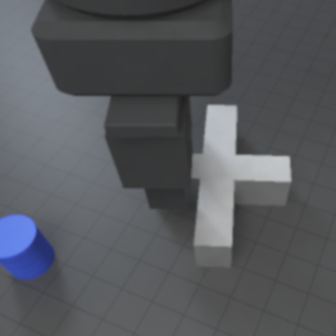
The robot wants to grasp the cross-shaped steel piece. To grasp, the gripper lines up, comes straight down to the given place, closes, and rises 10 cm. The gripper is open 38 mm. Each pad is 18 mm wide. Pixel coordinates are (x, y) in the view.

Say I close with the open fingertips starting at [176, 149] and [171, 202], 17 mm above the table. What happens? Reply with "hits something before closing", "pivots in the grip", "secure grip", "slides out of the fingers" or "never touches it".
secure grip
